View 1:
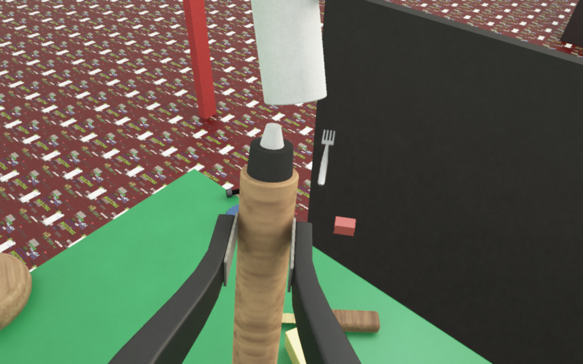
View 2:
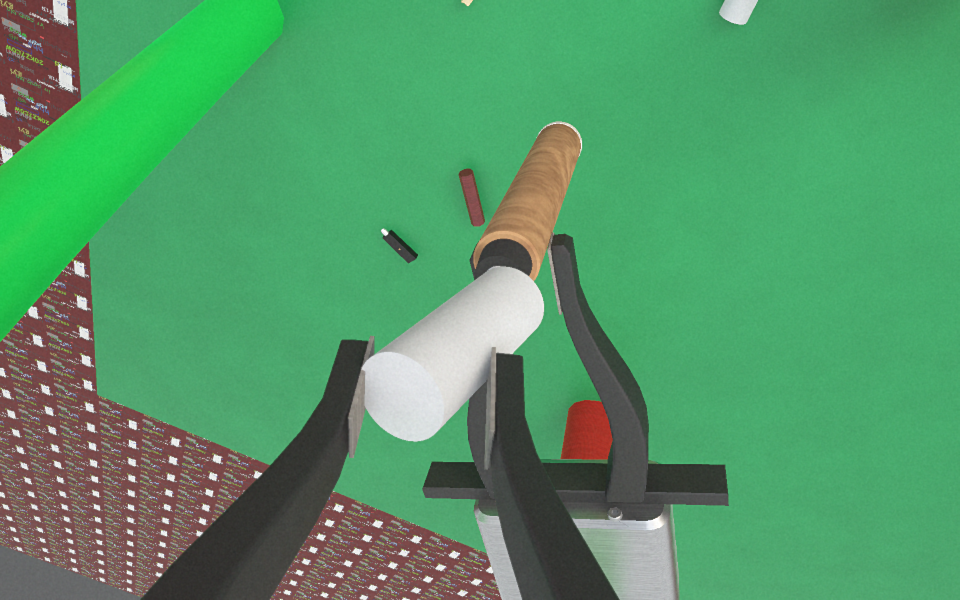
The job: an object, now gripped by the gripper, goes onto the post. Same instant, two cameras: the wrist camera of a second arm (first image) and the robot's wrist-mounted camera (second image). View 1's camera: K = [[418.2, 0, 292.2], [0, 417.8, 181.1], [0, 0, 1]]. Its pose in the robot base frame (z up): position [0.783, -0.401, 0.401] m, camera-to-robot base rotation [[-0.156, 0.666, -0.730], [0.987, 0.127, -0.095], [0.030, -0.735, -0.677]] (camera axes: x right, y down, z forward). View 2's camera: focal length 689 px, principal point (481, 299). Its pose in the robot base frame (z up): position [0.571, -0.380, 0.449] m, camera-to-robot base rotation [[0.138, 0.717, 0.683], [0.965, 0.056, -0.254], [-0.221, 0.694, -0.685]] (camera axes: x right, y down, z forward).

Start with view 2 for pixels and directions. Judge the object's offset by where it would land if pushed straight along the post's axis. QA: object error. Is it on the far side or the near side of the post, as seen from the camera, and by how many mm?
Near side, 3.3 mm
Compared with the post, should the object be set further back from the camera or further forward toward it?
Further back
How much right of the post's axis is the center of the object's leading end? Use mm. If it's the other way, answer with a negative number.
4.5
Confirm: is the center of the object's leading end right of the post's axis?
Yes
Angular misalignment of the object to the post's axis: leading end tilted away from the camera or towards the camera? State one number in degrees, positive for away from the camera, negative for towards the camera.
1
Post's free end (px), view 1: (273, 125)
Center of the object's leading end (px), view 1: (295, 99)
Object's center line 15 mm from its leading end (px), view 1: (289, 43)
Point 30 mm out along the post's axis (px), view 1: (282, 15)
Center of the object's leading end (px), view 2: (509, 302)
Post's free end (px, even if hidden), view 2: (493, 289)
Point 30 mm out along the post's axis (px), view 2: (463, 357)
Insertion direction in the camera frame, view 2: [0.22, -0.48, 0.85]
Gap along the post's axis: 8.2 mm
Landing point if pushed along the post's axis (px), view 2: (515, 286)
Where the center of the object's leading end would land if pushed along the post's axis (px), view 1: (292, 126)
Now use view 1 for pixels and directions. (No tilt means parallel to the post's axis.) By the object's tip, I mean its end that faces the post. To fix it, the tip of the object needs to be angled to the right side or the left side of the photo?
It needs to be angled to the left side.
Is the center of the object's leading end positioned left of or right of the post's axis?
Right
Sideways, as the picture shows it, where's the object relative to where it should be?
Too far right
